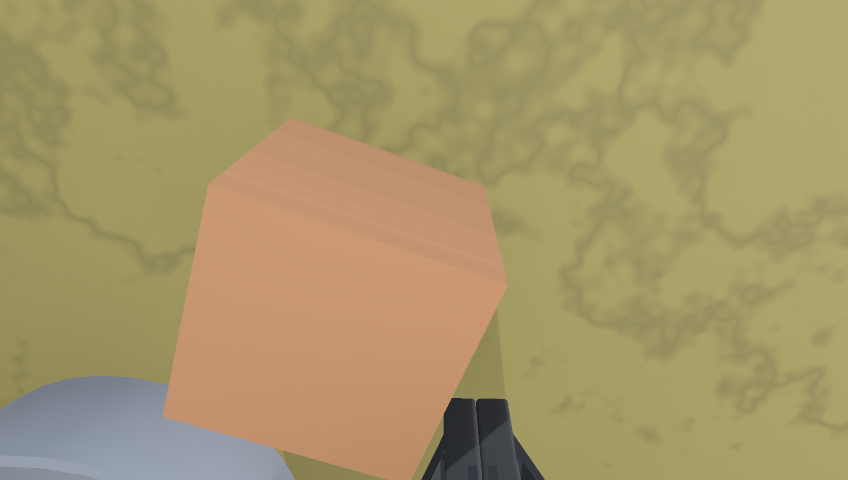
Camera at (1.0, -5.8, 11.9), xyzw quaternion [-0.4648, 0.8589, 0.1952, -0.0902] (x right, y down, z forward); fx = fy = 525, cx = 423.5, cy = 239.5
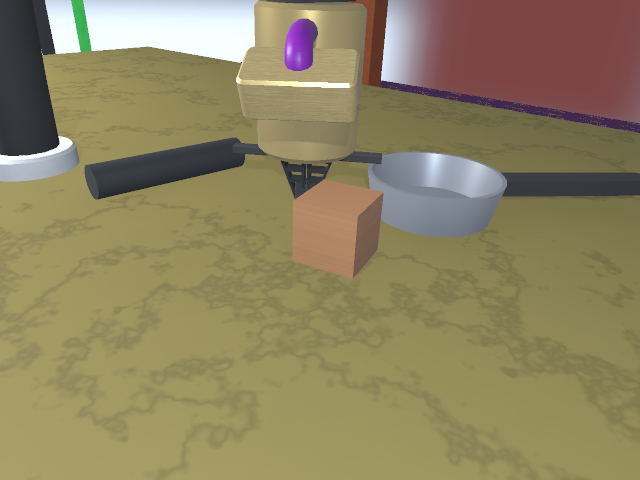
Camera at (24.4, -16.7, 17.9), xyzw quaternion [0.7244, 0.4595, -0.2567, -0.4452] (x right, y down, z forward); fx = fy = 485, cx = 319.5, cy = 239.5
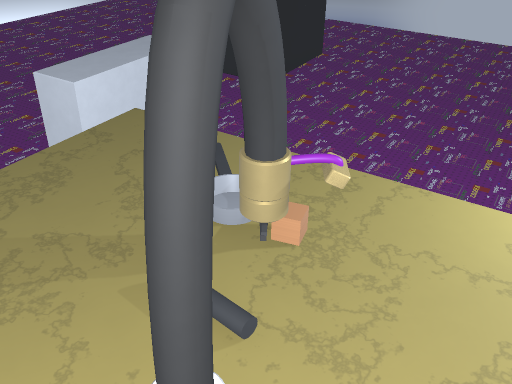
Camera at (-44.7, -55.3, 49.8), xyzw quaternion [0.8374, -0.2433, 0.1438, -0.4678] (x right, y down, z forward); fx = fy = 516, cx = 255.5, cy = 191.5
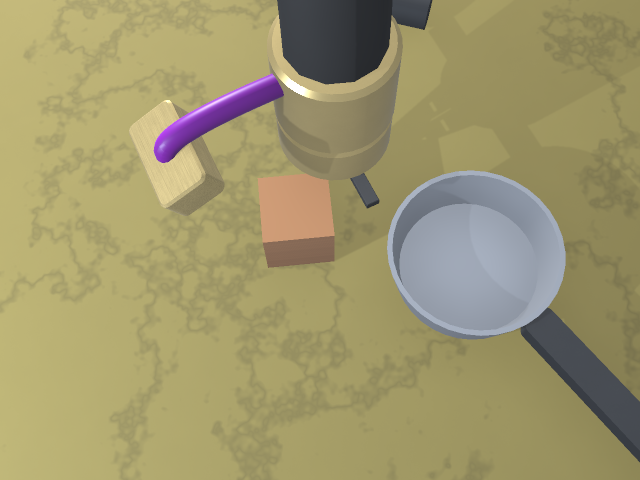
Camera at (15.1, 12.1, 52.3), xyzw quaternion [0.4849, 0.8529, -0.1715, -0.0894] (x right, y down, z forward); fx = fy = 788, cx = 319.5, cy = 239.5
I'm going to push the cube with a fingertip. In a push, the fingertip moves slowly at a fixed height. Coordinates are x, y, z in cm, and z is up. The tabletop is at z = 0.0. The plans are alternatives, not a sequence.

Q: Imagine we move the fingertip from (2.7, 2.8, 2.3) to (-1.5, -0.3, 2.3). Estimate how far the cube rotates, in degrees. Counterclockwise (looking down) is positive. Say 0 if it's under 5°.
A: 0

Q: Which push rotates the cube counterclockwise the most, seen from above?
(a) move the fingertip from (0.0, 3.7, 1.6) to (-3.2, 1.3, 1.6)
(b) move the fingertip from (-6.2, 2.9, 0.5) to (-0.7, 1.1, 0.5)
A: (a)
